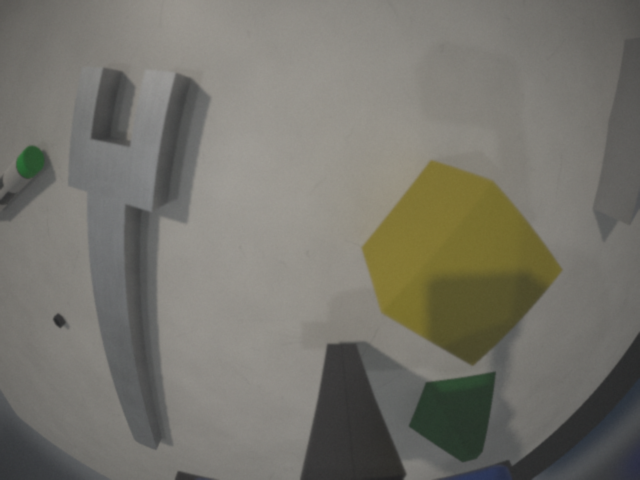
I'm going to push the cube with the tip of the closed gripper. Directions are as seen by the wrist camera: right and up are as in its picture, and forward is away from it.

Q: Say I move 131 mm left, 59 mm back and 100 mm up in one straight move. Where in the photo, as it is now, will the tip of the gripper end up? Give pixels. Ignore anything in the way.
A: (41, 141)

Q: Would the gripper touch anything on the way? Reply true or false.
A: false

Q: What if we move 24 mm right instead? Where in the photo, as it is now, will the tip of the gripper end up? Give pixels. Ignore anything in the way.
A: (387, 352)

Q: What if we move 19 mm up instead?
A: (341, 318)

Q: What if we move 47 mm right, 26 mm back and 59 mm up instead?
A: (457, 237)

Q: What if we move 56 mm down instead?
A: (338, 439)
